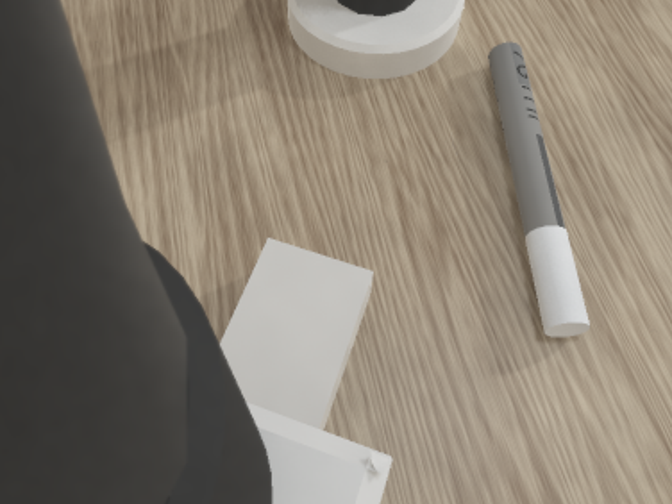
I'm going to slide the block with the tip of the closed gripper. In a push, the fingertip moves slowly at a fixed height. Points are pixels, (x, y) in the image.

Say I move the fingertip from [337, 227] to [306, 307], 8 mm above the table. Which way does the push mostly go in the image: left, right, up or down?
down

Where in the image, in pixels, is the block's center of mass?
[289, 344]

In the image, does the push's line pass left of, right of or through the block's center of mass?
Through it

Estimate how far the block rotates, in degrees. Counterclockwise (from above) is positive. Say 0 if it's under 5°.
0
